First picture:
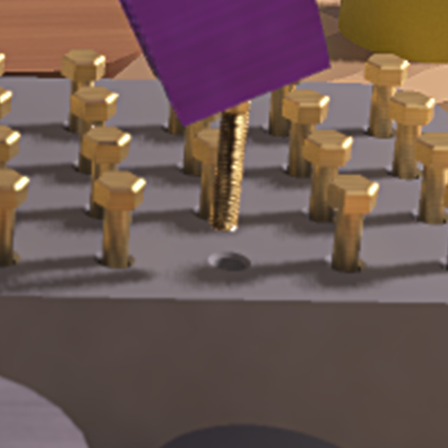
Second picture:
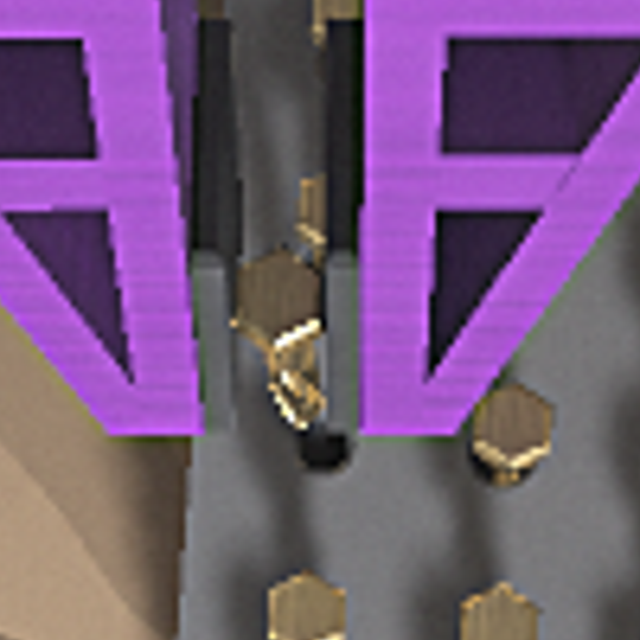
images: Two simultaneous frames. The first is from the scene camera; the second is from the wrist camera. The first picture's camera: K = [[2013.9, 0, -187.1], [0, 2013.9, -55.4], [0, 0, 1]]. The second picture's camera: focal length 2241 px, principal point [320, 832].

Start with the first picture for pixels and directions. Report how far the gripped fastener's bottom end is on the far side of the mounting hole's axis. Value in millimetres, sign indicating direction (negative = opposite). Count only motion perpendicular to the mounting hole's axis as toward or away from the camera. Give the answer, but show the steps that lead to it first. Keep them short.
The first picture: leading end at [222, 225], mounting hole at [229, 261]
The second picture: leading end at [300, 402], mounting hole at [322, 443]
Let g be the gap along the axis, d the offset away from the first picture's camera, and s the offset to the right in the first picture
s ≈ -1.1 mm
In the first picture it looks 3.7 mm out along the axis: 0.89 g + 0.46 d = 3.7
In the second picture it looks -1.3 mm across the axis (right is positive): 0.95 d - 0.32 s = -1.3
Solving: g = 5.1 mm, d = -1.7 mm
Answer: -1.7
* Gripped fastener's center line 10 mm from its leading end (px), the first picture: [231, 141]
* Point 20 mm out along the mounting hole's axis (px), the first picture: [243, 93]
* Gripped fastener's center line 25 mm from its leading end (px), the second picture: [279, 300]
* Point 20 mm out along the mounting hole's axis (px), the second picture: [319, 368]
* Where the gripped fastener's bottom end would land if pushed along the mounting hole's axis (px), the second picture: [301, 420]
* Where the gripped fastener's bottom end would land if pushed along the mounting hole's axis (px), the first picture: [219, 267]
